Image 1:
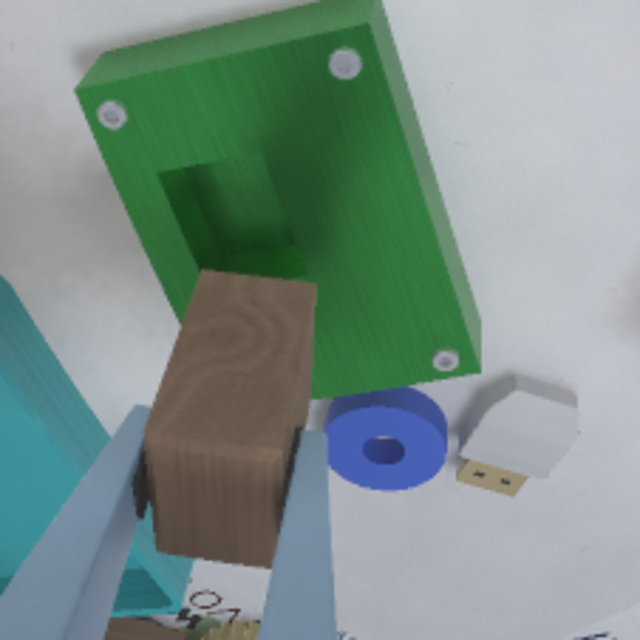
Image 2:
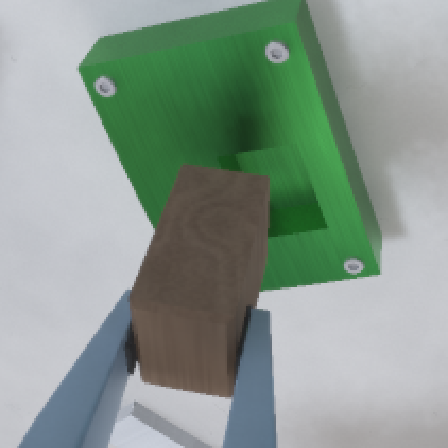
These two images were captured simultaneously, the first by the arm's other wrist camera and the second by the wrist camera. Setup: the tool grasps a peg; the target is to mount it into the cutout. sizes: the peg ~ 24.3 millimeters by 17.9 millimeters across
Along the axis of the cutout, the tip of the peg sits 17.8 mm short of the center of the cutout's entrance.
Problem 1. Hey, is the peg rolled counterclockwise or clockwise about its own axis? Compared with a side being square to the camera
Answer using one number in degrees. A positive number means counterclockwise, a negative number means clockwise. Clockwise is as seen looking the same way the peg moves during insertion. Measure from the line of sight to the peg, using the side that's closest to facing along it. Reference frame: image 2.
12
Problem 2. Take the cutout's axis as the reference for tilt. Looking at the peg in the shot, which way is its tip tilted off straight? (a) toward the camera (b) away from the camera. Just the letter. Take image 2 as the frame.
a
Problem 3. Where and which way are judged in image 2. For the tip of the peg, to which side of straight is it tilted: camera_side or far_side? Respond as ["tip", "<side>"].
["tip", "camera_side"]
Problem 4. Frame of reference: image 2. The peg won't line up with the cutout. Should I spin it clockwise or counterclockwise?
Spin it 20° counterclockwise.
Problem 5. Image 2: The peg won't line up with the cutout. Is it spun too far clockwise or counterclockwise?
It's spun 20° too far clockwise.
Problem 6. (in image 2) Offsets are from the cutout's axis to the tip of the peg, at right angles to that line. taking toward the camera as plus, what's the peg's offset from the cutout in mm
+6.9 mm
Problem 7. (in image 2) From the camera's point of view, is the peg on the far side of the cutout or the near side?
The near side
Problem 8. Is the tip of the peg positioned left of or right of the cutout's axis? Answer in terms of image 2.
Left
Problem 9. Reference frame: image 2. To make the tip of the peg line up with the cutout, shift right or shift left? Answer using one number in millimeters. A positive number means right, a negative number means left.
9.0
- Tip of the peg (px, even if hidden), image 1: (258, 333)
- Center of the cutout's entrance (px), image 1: (233, 225)
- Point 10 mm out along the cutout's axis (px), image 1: (221, 258)
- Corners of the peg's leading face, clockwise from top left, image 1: (210, 272), (308, 284), (304, 388), (213, 377)
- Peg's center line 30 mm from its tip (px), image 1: (226, 461)
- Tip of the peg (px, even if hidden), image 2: (227, 210)
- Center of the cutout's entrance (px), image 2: (273, 194)
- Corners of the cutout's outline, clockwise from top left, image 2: (216, 157), (296, 143), (328, 228), (252, 239)
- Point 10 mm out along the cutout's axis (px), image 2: (267, 221)
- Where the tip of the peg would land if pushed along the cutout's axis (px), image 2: (241, 162)
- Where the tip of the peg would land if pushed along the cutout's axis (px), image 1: (276, 269)
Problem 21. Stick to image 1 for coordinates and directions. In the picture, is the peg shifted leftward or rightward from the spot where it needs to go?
It's shifted rightward.
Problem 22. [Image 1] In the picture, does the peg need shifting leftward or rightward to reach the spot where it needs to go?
It needs shifting leftward.
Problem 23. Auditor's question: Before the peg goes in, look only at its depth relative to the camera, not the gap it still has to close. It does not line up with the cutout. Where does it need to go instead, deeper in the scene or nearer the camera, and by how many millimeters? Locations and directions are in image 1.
Nearer the camera, 6.2 mm
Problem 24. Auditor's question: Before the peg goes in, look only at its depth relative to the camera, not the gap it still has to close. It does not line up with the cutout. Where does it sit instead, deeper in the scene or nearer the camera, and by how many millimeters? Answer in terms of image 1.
Deeper in the scene, 6.2 mm
